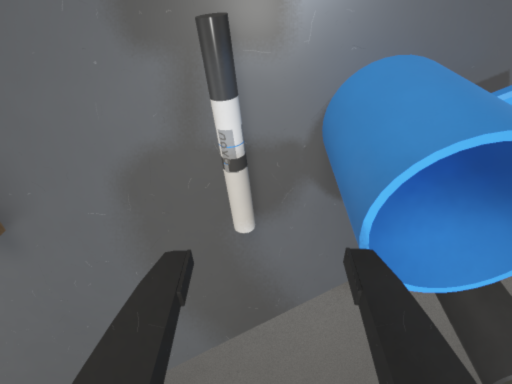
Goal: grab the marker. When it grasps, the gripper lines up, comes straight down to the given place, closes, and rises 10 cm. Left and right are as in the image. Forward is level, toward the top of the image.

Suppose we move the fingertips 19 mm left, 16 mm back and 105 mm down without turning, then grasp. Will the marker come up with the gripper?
Yes
